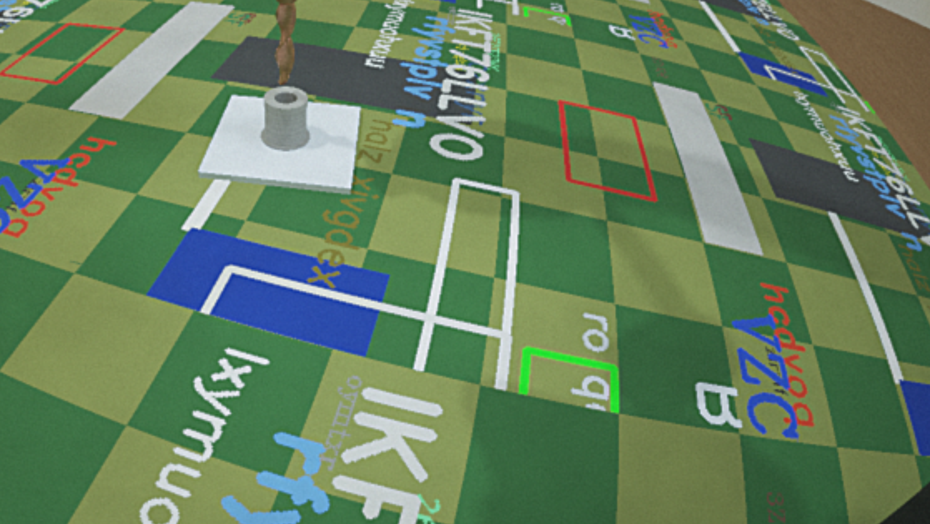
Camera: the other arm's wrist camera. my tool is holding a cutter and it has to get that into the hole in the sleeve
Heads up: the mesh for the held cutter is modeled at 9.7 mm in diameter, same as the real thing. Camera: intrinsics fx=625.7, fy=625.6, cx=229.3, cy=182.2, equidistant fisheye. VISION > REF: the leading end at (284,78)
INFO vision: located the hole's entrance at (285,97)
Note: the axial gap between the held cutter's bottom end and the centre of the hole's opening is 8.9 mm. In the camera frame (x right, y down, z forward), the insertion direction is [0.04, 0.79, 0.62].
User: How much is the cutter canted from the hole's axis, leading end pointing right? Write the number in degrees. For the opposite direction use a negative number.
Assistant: -1
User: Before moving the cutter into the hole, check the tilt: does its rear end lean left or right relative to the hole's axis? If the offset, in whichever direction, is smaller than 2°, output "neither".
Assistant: neither
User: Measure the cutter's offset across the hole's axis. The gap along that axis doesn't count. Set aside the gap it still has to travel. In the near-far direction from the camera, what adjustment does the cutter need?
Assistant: Move it nearer the camera.
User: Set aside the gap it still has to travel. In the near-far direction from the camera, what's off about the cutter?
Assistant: It's too far from the camera.
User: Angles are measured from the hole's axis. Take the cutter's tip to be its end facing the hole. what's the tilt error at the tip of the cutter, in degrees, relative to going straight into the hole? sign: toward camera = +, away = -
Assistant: -13°
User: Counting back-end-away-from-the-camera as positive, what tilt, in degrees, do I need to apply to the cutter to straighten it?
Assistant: 13 degrees
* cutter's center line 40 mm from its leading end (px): (285,13)
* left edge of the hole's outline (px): (274,97)
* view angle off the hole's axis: 60°
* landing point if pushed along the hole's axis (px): (284,94)
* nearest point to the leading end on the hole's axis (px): (285,82)
